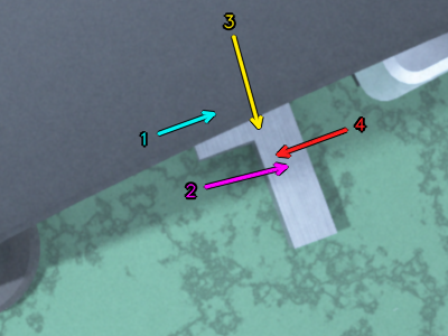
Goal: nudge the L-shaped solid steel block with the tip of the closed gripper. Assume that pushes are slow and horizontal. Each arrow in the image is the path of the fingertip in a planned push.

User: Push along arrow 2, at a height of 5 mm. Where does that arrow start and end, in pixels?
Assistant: From (206, 186) to (285, 166)

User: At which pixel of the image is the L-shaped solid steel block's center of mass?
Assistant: (267, 156)

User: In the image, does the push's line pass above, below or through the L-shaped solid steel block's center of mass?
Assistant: Below it

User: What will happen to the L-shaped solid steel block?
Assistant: It slides, and turns counterclockwise by about 15° (seen from above).
